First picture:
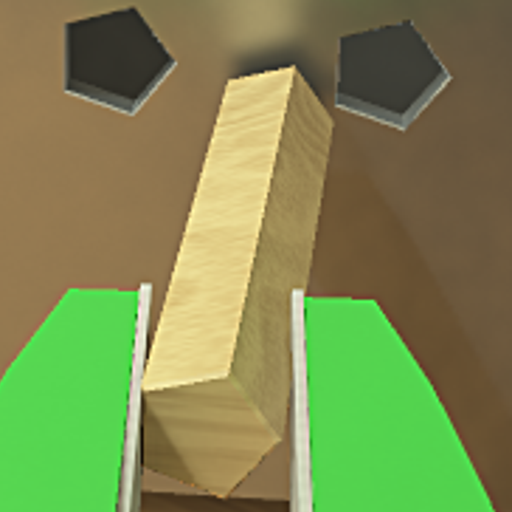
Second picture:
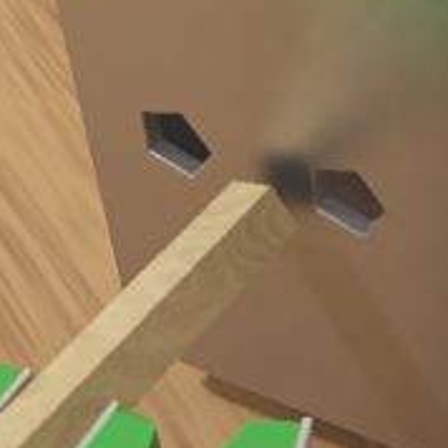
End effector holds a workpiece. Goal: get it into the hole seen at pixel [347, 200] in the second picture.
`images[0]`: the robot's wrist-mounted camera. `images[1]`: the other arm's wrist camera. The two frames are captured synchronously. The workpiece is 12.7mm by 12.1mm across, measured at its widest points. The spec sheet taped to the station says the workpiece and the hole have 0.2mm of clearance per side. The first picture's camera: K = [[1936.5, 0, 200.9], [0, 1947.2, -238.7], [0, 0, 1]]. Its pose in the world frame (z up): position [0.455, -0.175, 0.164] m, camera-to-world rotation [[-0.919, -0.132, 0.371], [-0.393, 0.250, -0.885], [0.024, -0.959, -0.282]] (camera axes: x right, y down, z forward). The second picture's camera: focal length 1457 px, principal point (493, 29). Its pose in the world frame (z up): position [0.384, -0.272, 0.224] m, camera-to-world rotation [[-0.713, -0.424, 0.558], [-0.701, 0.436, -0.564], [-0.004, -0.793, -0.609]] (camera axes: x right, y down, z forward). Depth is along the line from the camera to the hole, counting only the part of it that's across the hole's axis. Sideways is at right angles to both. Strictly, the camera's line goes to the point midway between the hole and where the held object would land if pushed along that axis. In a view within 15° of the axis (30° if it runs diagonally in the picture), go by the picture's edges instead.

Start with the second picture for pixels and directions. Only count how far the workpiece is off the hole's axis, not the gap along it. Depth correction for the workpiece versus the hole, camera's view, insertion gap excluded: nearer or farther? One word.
nearer

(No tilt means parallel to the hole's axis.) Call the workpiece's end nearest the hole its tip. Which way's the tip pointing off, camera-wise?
Toward the camera.

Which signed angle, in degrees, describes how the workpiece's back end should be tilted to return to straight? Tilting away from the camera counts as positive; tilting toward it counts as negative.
-3°

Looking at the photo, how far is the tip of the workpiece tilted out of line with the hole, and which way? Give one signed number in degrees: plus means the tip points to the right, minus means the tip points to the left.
3°

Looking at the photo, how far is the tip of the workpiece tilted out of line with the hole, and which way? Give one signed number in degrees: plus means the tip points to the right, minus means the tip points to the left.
3°

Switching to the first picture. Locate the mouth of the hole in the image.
(387, 74)

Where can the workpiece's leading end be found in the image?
(275, 114)

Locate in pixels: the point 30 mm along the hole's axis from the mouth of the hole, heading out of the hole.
(395, 206)

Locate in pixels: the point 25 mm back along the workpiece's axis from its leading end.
(249, 227)

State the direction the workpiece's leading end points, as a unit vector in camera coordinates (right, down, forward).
[0.14, -0.28, 0.95]

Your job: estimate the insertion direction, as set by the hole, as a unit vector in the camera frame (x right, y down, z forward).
[0.07, -0.28, 0.96]

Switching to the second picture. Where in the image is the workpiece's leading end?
(265, 210)

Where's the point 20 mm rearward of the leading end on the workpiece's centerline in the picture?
(183, 296)

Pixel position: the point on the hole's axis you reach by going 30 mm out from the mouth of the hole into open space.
(238, 340)

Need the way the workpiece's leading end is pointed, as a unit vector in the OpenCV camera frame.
[0.49, -0.54, 0.69]

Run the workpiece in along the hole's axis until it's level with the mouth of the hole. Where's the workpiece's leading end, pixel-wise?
(278, 194)

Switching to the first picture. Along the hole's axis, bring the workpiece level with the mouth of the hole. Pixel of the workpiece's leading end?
(275, 100)
